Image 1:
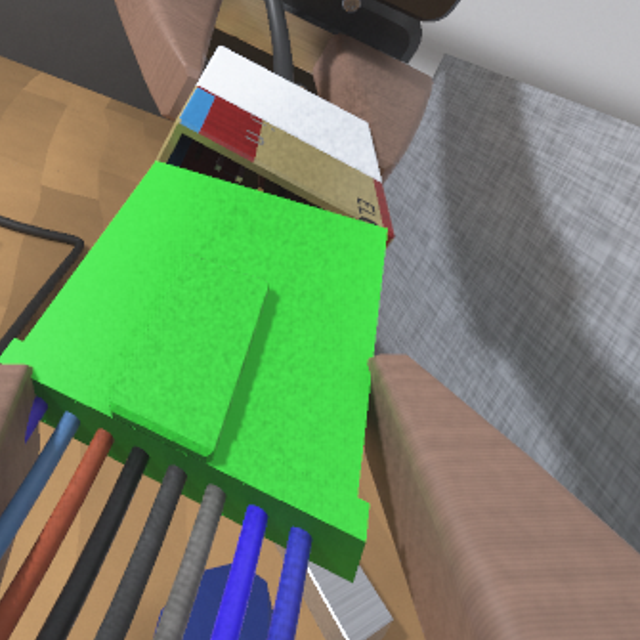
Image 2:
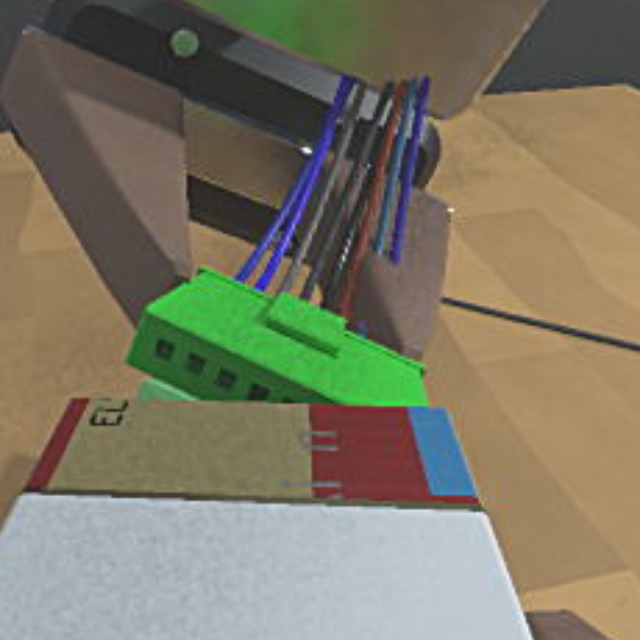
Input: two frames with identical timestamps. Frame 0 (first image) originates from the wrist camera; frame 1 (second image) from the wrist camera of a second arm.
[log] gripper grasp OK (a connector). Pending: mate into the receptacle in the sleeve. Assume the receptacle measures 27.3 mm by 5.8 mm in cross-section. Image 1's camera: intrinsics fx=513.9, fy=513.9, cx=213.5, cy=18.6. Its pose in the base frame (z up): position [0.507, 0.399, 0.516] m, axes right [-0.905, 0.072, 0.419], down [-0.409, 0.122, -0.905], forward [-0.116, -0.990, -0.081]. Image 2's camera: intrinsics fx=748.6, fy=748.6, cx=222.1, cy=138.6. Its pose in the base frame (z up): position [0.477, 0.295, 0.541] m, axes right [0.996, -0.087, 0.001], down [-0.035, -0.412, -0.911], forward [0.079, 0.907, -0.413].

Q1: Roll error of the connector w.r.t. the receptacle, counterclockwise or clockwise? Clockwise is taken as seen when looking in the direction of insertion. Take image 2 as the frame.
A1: Counterclockwise

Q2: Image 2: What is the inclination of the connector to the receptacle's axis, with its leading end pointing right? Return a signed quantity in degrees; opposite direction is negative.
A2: -7

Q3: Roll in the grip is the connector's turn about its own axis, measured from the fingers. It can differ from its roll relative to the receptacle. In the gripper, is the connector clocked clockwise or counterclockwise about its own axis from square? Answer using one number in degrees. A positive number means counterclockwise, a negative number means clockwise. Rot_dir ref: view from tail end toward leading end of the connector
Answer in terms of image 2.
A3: -1

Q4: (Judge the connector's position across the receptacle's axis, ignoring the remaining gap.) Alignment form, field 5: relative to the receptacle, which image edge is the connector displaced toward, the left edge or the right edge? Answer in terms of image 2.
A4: Right edge

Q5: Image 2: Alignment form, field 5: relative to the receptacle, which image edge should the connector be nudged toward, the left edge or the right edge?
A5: Left edge

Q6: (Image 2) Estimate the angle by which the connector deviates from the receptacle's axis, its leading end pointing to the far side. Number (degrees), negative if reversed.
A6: -14

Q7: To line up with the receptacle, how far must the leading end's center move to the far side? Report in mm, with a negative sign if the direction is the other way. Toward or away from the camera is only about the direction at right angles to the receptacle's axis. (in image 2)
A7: 1.7

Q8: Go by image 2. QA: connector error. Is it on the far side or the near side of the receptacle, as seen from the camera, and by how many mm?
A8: Near side, 1.7 mm
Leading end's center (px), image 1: [262, 208]
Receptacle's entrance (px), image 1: [269, 203]
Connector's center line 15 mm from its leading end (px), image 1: [214, 325]
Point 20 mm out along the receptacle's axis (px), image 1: [251, 338]
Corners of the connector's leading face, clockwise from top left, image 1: [157, 159], [387, 226], [379, 263], [158, 193]
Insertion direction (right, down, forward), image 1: [0.18, -0.25, 0.95]
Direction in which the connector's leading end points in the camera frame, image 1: [0.37, -0.40, 0.84]
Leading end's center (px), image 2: [273, 402]
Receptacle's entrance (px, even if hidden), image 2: [255, 448]
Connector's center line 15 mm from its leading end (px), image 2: [291, 359]
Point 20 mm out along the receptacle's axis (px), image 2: [264, 335]
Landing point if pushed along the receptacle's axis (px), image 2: [272, 430]
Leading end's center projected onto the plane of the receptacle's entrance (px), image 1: [265, 188]
